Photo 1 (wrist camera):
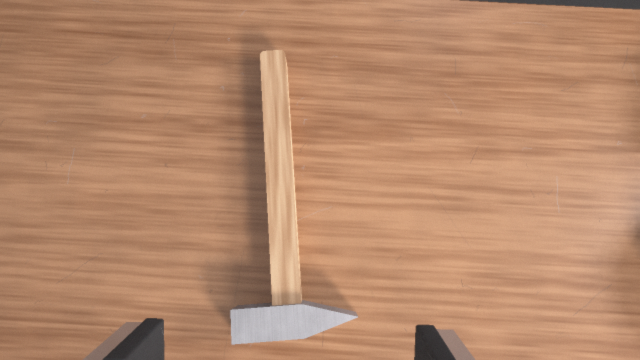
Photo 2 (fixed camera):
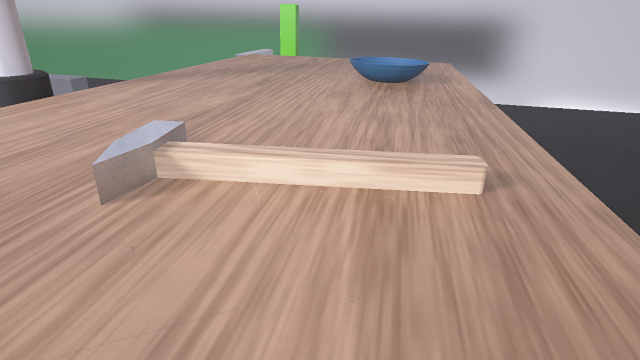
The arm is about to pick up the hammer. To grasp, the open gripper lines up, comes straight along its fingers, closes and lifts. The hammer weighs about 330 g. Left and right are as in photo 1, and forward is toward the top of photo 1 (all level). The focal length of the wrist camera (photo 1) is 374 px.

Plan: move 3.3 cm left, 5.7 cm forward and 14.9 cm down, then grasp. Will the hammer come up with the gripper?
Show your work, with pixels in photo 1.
Open fingertips: (206, 221) and (318, 224)
Their height above the table: 1.1 cm
Way in: clear.
The fingers overlap it by 1.0 cm from their tips.
Width at the pads: 2.8 cm
Once gripped, the pads press on it head-on.
Weight: about 330 g
Center of mass: (283, 299)
The pads can hold that.
Answer: Yes

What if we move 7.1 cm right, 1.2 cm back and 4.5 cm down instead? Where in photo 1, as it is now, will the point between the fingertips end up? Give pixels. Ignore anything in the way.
(451, 357)

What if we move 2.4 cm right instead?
(358, 357)

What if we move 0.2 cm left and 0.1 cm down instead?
(282, 357)

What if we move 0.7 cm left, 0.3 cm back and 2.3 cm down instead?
(277, 348)

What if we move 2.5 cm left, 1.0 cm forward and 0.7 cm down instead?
(223, 323)
